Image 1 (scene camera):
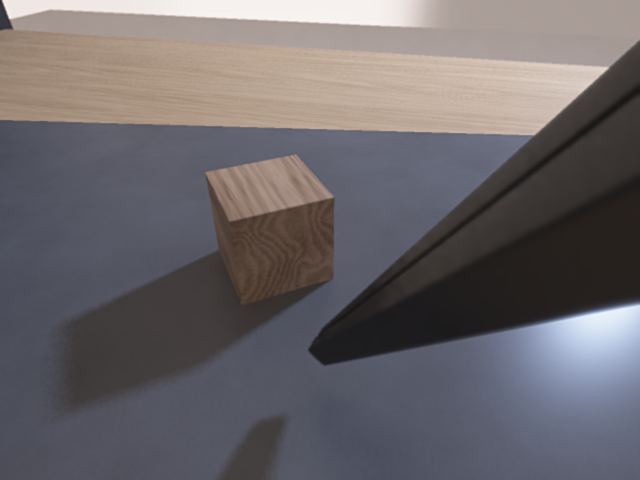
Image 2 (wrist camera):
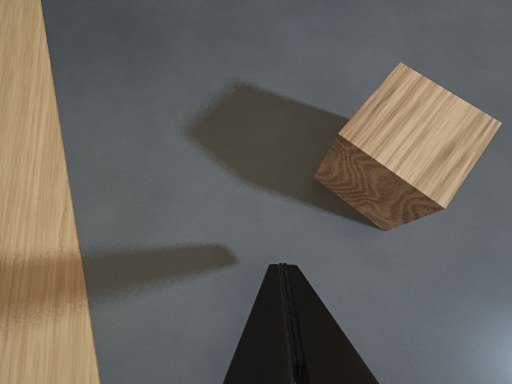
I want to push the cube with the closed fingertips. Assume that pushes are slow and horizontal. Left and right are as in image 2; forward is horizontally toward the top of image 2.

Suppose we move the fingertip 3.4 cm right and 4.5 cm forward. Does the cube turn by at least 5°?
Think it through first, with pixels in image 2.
The push goes from [282, 270] to [356, 161].
In image 2, it goes mostly up.
The center of mass is at [392, 154]. Projected to the push's height, it's at [386, 159].
The push's line passes left of the center of mass.
Pushing up, left of the center of mass, turns it clockwise.
Answer: Yes
